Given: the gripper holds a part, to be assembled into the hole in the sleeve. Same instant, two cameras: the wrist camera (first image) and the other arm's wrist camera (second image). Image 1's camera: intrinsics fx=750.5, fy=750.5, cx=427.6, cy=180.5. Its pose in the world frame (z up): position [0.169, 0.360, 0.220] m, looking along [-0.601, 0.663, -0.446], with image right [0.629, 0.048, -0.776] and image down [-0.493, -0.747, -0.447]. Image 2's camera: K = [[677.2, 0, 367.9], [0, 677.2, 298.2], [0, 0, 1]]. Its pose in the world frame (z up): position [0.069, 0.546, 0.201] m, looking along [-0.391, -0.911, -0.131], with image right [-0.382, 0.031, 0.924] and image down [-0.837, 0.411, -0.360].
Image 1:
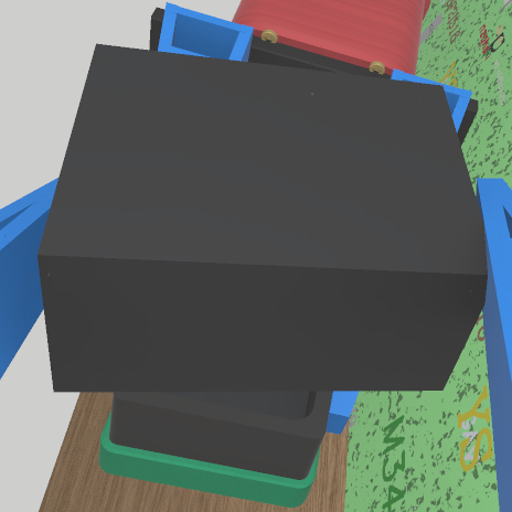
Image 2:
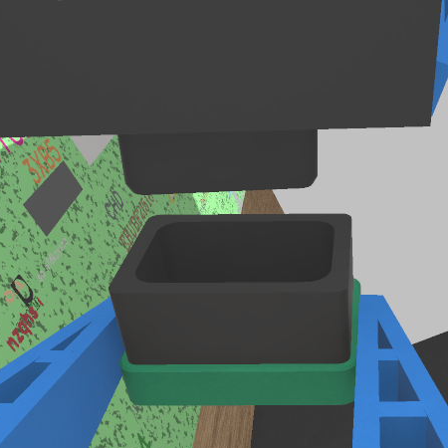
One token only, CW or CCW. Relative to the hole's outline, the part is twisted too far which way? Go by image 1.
CCW

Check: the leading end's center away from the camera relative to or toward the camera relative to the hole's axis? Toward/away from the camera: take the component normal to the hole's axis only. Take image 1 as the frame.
toward

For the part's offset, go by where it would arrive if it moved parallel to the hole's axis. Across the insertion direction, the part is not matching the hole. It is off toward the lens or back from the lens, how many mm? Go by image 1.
Toward the lens, 2.6 mm.

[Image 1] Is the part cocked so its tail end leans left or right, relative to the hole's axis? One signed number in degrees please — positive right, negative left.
-3

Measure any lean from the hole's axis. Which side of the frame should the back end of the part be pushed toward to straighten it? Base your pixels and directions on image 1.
Right

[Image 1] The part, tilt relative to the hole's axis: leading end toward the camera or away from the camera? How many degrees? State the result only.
away, 3 degrees

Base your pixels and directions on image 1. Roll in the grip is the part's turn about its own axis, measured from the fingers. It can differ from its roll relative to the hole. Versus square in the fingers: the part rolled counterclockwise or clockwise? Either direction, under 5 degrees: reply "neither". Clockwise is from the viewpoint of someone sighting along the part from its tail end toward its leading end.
counterclockwise

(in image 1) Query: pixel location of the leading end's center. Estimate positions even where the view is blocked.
(253, 327)

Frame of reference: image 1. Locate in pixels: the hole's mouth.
(236, 359)

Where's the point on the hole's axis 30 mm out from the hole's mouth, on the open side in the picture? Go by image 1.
(262, 256)

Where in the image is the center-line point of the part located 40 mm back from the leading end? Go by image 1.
(281, 168)

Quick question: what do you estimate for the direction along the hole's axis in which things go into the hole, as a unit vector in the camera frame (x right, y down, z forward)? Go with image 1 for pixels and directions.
[-0.30, 0.75, 0.59]

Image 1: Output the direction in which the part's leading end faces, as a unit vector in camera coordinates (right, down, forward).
[-0.25, 0.73, 0.64]

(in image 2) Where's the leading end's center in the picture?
(223, 171)

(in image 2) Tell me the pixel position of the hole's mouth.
(239, 249)

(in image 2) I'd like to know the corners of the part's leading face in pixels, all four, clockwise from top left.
(138, 156), (301, 151), (314, 187), (130, 195)

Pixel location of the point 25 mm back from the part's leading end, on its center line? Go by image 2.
(211, 14)

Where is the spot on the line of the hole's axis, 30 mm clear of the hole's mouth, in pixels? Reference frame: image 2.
(216, 81)

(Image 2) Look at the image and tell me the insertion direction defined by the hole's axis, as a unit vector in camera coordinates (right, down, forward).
[0.01, 0.82, 0.57]

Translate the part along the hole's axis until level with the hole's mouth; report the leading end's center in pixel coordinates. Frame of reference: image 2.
(233, 242)

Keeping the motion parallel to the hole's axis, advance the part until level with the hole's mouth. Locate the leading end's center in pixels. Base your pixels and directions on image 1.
(241, 372)
